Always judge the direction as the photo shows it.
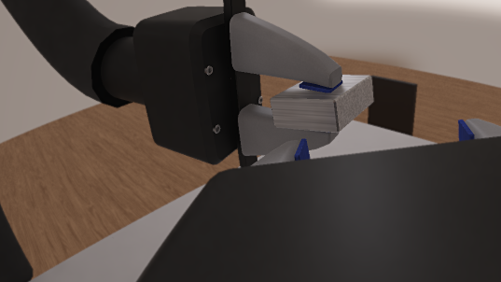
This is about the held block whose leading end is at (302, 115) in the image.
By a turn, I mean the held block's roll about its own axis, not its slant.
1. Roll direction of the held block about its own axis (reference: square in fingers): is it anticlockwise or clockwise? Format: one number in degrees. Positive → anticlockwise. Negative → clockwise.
+10
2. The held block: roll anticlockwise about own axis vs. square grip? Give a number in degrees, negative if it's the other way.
+10
